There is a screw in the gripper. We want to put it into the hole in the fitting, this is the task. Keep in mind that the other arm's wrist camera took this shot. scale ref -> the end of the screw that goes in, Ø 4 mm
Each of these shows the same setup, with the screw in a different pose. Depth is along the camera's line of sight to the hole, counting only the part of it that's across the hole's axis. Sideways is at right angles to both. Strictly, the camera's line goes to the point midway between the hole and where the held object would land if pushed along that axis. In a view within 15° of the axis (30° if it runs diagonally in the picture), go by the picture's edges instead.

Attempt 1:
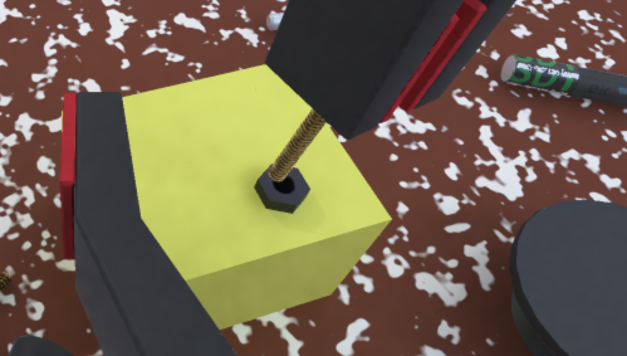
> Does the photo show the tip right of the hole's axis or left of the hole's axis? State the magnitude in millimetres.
2.5 mm left
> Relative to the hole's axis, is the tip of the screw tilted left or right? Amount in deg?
7.1° left
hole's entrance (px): x=284, y=184

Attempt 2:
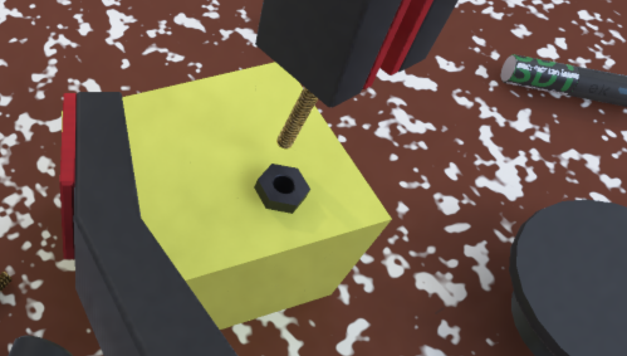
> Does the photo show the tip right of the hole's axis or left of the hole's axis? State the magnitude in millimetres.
4.0 mm left
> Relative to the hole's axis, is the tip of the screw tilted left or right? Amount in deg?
2.5° left
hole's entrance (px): x=284, y=184

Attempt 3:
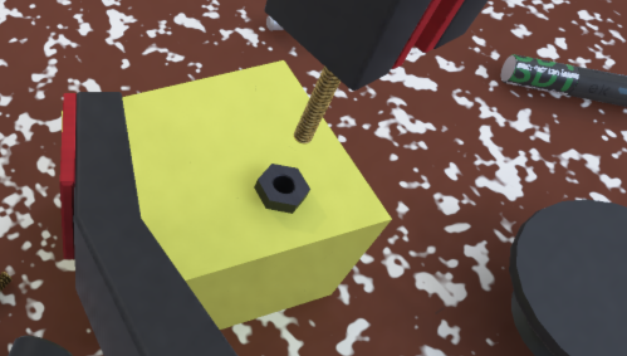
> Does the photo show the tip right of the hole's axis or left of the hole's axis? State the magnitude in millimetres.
0.9 mm left
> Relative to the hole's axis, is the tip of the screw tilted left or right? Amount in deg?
0.3° right
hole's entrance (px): x=284, y=184

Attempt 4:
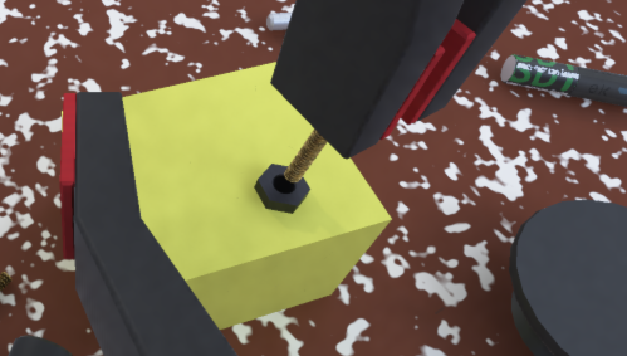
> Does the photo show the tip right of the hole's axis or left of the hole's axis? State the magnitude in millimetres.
0.8 mm right
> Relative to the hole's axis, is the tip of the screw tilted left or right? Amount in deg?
5.0° left
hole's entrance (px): x=284, y=184

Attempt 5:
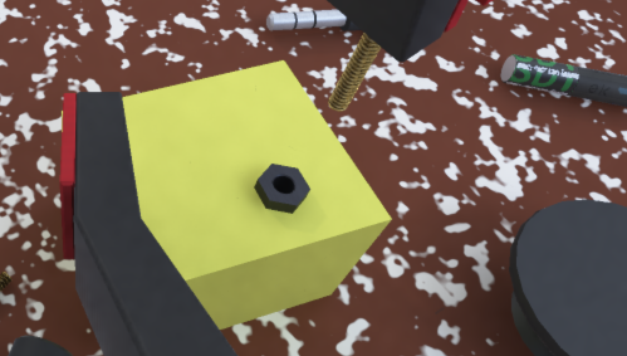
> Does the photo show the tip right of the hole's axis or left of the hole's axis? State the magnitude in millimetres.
2.4 mm right
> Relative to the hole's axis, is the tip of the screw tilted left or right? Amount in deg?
0.7° left
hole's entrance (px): x=284, y=184

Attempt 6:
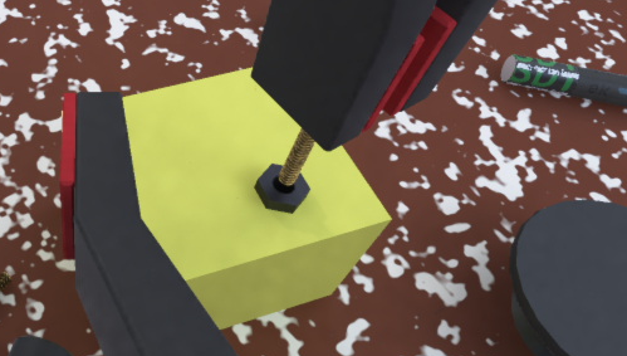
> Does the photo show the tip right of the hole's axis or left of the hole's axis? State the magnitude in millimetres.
0.0 mm
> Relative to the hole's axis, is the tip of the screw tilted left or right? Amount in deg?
0.0°
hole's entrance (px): x=284, y=184

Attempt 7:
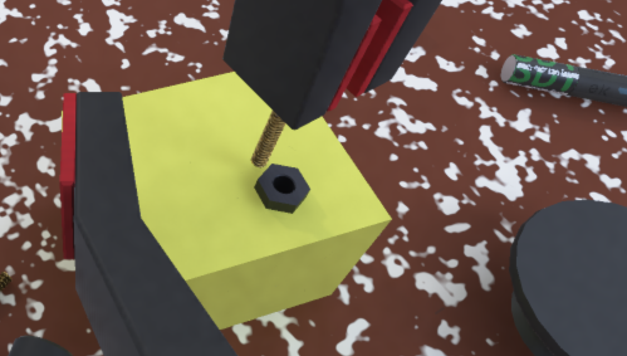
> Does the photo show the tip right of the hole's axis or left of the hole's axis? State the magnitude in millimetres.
7.4 mm left
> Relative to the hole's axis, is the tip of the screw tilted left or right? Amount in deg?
1.3° left
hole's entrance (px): x=284, y=184

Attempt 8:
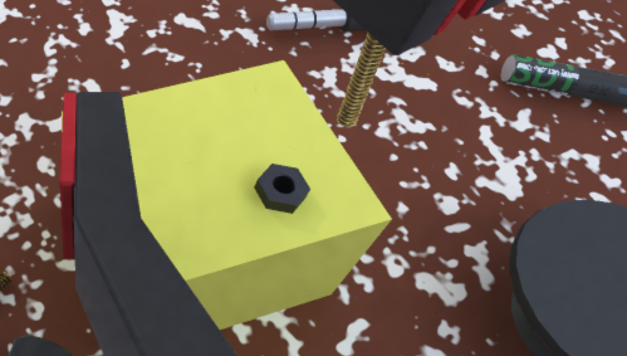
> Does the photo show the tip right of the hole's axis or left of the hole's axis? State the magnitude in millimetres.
5.3 mm right
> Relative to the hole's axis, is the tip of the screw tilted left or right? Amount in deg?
5.8° right
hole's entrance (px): x=284, y=184
